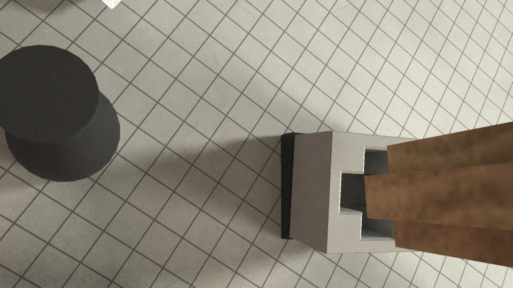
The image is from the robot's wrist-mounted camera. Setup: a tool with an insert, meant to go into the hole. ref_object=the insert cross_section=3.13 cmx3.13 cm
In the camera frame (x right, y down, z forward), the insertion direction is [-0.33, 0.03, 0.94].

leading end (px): (406, 194)
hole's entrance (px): (380, 193)
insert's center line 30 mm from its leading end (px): (491, 193)
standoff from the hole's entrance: 17.7 mm
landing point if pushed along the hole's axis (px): (371, 189)
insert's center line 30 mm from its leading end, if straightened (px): (491, 206)
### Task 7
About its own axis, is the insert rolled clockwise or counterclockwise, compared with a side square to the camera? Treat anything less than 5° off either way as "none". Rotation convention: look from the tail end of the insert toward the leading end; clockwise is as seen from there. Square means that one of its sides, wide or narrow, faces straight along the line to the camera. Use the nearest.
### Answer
none
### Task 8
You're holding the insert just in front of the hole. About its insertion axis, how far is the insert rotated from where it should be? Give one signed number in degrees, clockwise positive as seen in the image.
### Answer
-4°
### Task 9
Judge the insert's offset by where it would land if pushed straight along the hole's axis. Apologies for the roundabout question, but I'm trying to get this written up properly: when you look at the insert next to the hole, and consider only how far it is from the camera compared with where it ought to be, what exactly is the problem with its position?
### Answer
It's too close to the camera
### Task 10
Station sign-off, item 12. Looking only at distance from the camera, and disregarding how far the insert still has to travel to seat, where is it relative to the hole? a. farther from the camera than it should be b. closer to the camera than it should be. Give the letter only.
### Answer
b
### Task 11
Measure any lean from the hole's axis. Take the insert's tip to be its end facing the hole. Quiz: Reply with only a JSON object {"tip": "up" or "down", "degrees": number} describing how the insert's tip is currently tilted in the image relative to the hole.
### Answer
{"tip": "down", "degrees": 6}
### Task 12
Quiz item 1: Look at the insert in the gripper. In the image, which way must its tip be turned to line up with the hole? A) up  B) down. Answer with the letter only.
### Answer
A
